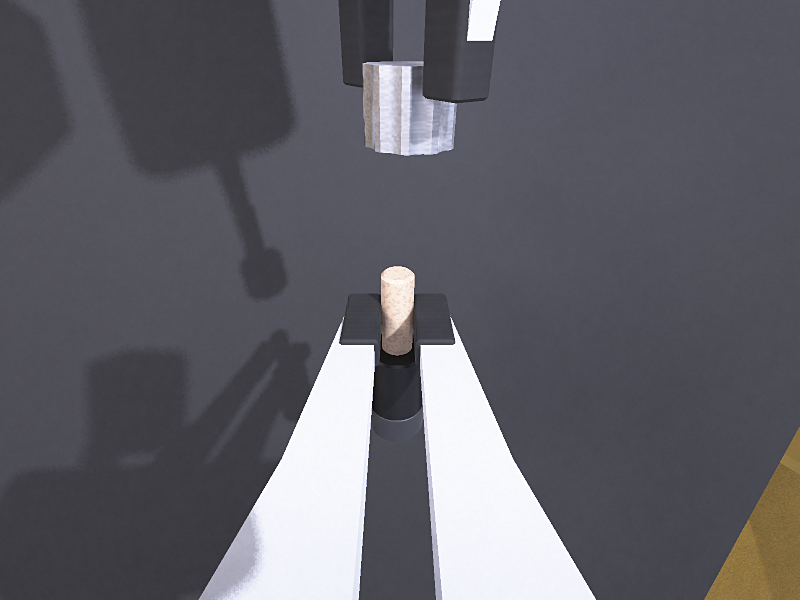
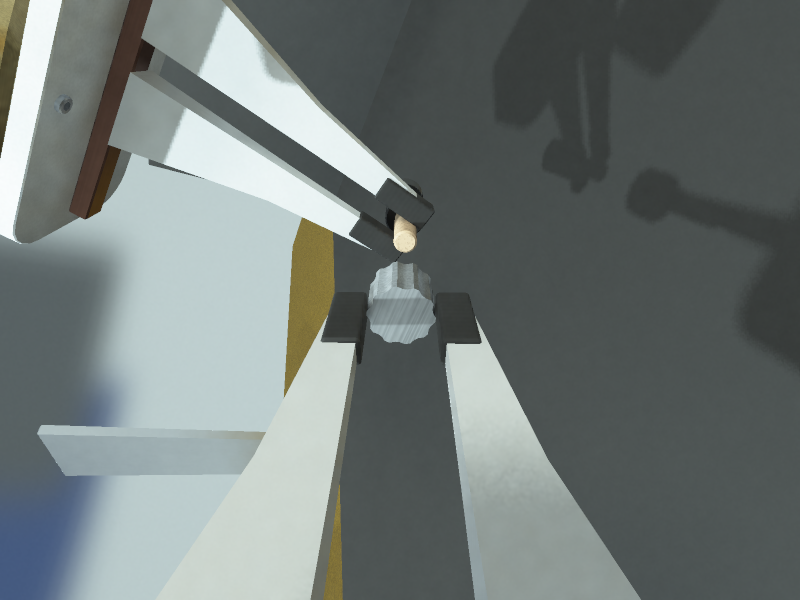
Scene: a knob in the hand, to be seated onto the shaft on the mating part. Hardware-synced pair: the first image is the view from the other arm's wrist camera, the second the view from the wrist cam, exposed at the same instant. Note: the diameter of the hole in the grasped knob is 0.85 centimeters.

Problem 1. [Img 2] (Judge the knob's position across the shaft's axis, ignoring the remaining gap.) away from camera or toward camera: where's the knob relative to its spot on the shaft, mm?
away from camera, 1.7 mm

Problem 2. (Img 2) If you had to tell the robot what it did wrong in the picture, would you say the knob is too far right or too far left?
I'd say it's too far left.
